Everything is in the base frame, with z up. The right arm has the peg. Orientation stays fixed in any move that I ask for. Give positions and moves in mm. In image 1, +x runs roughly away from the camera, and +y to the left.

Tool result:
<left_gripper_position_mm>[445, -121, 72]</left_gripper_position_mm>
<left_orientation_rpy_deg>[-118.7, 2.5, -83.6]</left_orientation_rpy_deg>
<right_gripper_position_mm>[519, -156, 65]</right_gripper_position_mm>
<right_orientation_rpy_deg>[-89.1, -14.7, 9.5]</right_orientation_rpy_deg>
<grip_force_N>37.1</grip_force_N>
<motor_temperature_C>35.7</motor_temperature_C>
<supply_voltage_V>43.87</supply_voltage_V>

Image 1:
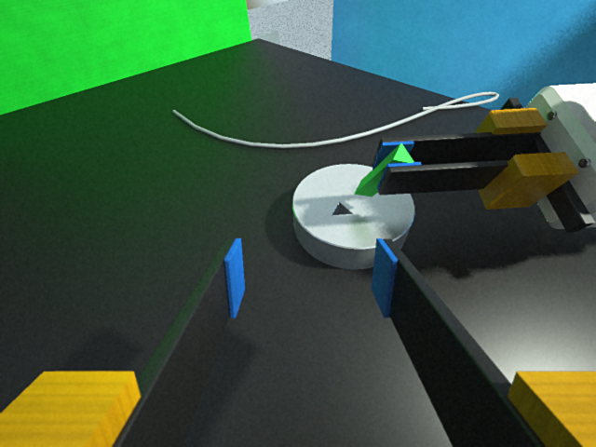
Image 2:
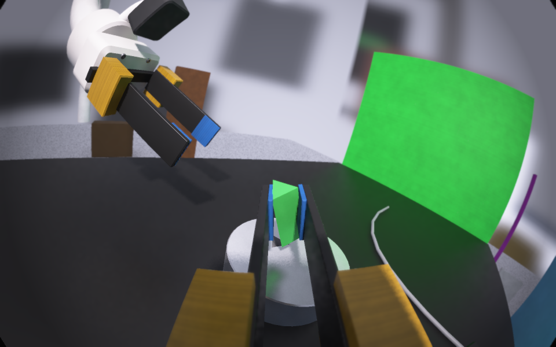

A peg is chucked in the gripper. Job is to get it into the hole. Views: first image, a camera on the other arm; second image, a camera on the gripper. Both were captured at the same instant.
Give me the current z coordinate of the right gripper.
65
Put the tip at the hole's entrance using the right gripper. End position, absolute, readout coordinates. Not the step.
[514, -143, 50]
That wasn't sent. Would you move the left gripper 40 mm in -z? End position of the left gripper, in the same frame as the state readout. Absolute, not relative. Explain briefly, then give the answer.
Now at [445, -121, 72]
Move by [0, 0, -40]
x: 445 + 0 = 445
y: -121 + 0 = -121
z: 72 - 40 = 32
=> [445, -121, 32]
